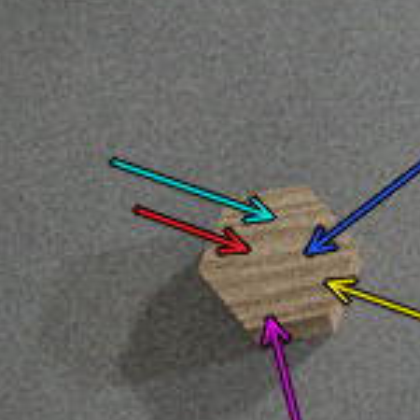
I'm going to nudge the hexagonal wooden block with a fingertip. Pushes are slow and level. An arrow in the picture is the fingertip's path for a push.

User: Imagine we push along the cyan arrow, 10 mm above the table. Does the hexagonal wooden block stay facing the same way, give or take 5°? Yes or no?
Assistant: No
